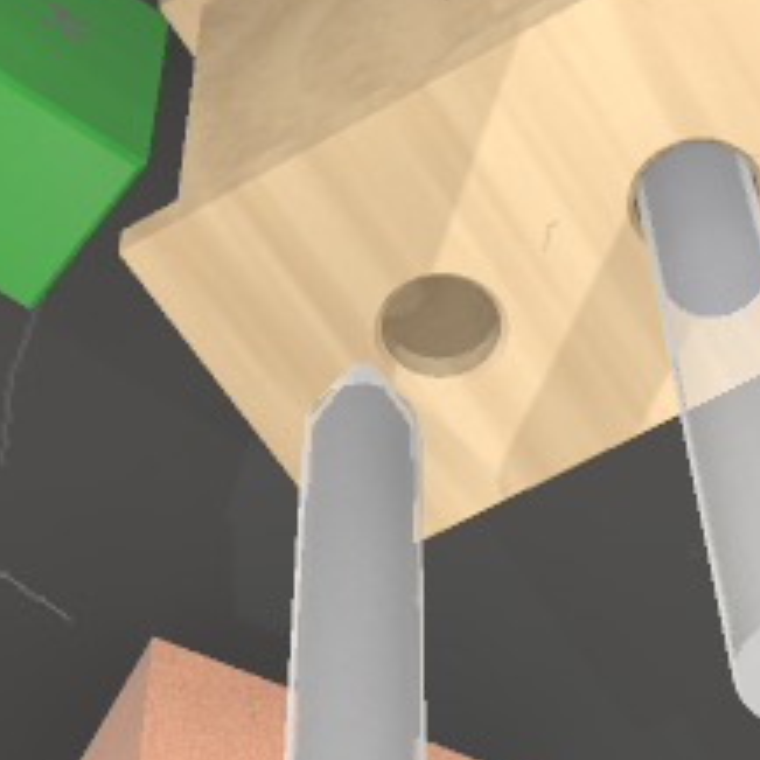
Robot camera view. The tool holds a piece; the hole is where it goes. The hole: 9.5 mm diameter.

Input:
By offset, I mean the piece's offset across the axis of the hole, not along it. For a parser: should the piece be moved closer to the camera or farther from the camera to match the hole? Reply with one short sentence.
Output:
It should be moved closer to the camera.
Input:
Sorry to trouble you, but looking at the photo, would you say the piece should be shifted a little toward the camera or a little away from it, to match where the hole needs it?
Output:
toward
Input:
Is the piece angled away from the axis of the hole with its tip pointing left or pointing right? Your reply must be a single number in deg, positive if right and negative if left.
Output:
1
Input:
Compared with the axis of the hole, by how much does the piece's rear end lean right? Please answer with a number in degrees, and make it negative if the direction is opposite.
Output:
-1
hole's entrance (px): (441, 331)
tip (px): (363, 373)
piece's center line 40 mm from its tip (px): (355, 720)
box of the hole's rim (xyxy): [381, 280, 501, 381]
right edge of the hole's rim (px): (501, 329)
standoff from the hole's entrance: 2.8 mm
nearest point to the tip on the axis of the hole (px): (442, 350)
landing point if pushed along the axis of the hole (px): (363, 354)
